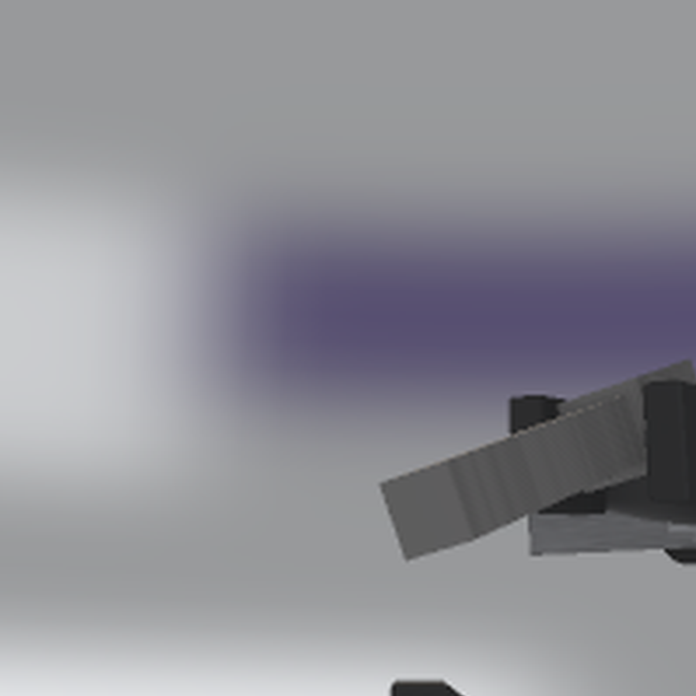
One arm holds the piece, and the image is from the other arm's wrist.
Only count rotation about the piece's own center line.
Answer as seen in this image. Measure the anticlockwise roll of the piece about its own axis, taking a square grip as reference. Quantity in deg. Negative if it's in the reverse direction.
12
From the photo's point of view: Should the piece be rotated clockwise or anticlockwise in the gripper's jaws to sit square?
Clockwise
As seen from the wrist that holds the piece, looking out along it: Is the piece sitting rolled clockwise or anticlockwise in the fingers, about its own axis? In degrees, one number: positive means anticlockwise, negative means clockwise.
-12
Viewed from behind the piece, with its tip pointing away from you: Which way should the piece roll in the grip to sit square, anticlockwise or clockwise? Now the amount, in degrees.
Anticlockwise, 12°
